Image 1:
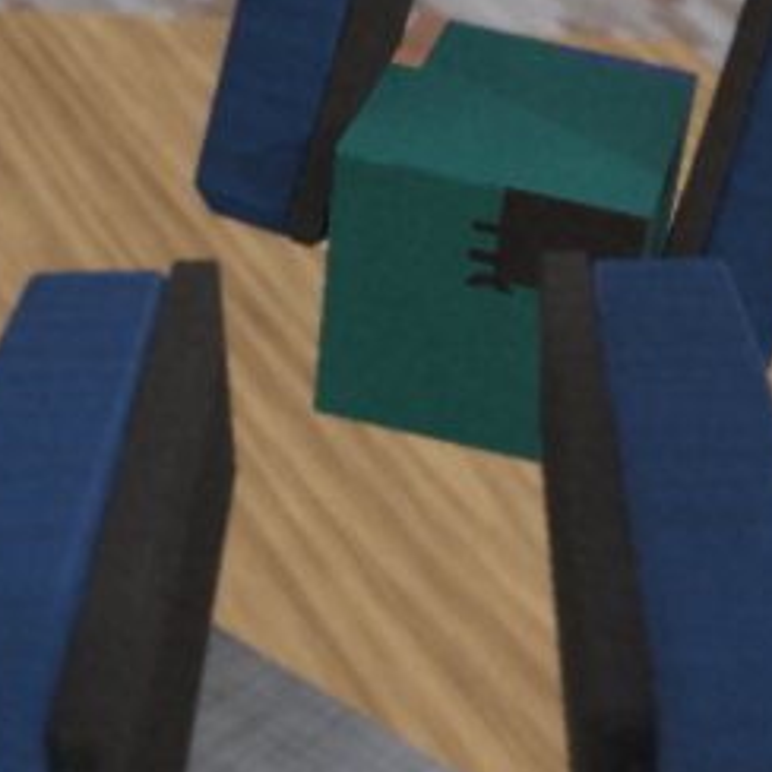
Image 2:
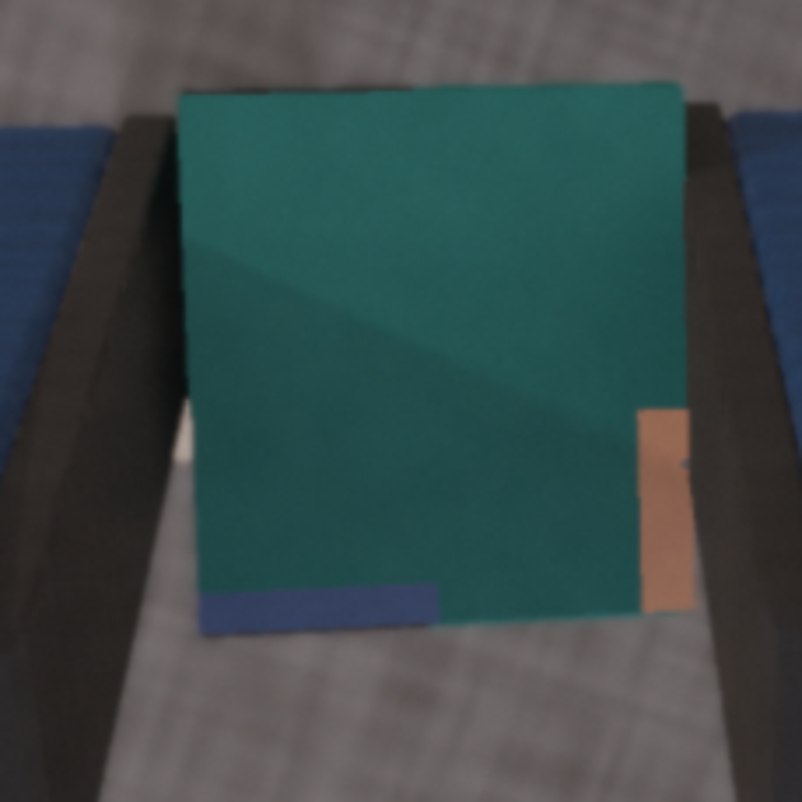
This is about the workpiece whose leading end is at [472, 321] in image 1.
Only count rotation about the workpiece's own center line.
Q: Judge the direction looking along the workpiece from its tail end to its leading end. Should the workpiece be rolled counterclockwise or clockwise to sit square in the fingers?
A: Counterclockwise
